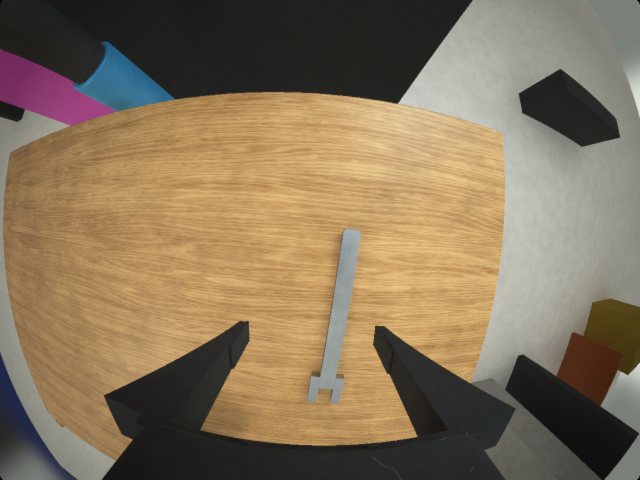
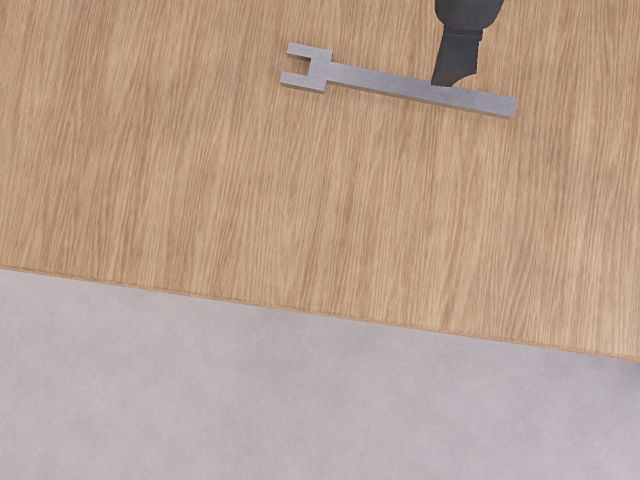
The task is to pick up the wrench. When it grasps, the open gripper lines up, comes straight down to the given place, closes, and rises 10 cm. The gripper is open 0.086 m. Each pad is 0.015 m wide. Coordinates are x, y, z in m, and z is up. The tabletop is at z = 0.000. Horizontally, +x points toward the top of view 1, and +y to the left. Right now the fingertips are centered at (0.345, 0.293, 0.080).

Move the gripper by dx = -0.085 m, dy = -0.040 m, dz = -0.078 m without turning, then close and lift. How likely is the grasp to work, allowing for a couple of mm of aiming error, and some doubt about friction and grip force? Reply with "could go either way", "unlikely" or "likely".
could go either way

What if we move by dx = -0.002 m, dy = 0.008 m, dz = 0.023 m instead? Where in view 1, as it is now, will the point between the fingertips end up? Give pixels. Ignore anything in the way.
(298, 353)

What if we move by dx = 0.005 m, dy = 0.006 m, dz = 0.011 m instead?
(302, 335)

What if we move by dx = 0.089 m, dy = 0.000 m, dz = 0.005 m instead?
(310, 199)

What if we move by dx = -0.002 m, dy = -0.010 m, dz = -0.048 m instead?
(324, 312)
